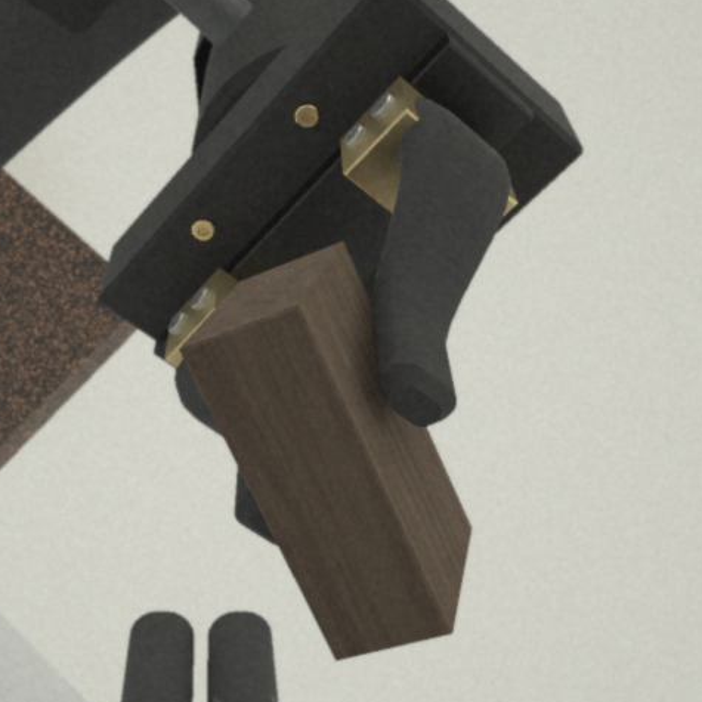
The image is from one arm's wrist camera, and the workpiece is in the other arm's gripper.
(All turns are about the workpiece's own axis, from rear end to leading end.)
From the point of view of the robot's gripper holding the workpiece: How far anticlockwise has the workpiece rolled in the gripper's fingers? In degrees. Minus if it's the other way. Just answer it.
+23
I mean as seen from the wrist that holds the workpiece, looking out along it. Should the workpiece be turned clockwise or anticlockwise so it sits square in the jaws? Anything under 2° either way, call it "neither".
clockwise
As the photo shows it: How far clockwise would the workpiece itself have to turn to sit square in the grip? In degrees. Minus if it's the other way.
-23
